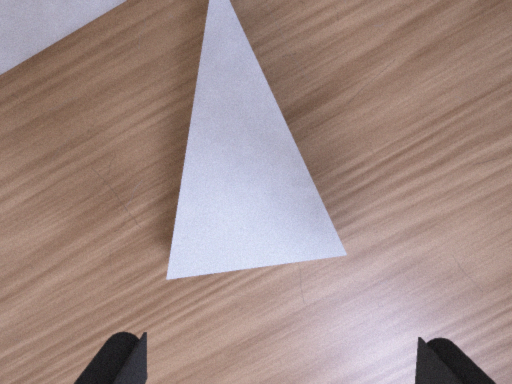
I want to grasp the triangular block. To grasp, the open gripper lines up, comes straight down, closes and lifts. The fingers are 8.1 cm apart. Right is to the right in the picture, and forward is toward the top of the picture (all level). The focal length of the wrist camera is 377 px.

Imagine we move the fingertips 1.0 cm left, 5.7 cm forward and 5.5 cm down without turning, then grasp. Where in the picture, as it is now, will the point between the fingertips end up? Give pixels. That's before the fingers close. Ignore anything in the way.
[249, 162]

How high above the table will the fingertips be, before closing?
1.2 cm

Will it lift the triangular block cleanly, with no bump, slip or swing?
Yes.
